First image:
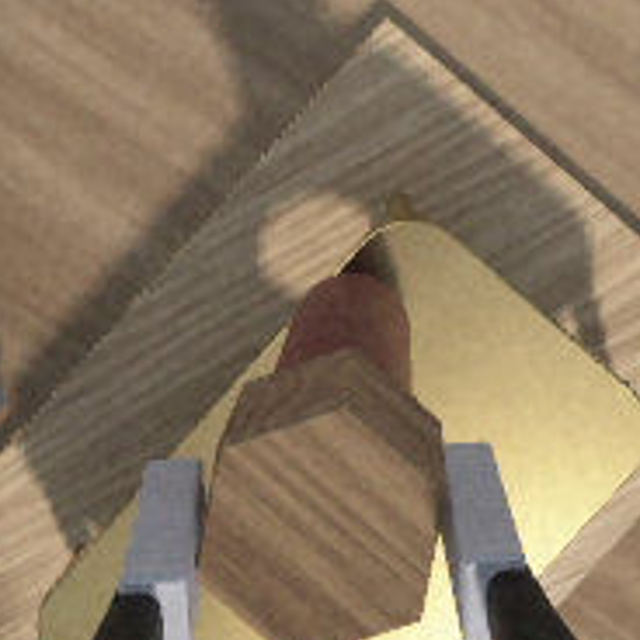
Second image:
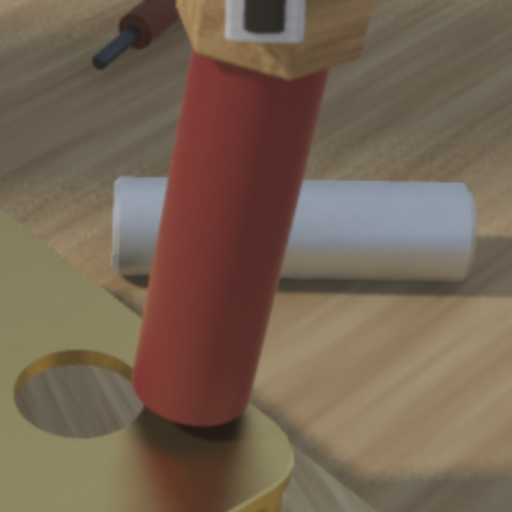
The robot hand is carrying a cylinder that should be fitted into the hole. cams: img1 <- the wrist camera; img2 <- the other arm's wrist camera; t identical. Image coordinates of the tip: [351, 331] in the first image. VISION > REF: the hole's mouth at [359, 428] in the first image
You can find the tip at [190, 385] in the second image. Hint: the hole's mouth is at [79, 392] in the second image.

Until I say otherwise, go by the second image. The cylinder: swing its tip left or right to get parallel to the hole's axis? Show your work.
Tip at [190, 385]
50 mm back along its center line: [248, 113]
If it were straight, that would be at [209, 117]
The difference has a component of 39.5 px right
At about 7.22 px/mm, that's 39.5 / 7.22 = 5.5 mm
Its rear end leans asin(5.5 / 50) = 6° that way, so its tip points left
Answer: Right
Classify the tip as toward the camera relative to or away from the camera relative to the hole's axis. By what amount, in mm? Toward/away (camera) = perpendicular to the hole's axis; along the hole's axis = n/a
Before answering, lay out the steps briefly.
The second image: tip at [190, 385], hole at [79, 392]
The first image: tip at [351, 331], hole at [359, 428]
Let g be the gap along the axis, d the offset away from the second image's camera, and s the offset to the right in the second image
s ≈ 17.6 mm
In the second image it looks 1.4 mm out along the axis: 0.74 g + 0.67 d - 0.03 s = 1.4
In the first image it looks -0.5 mm across the axis (right is positive): -1.0 d - 0.07 s = -0.5
Solving: g = 3.3 mm, d = -0.7 mm
Answer: Toward, 0.7 mm
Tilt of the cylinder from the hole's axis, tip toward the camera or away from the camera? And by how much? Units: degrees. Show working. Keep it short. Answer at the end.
If it were straight, the cylinder would be seen about 48° from end-on
It's seen about 51° from end-on
Its rear end leans 51 - 48 = 3° away from the camera, so its tip points toward the camera
Answer: Toward, 3°
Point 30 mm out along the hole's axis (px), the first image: [364, 513]
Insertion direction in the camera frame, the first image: [-0.05, -0.11, 0.99]
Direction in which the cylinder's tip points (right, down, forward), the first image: [0.00, 0.00, 1.00]
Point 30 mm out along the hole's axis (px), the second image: [81, 242]
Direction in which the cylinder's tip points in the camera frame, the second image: [-0.09, 0.81, 0.58]
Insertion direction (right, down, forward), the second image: [0.02, 0.80, 0.61]
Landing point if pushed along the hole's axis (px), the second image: [189, 401]
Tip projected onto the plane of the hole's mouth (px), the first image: [350, 324]
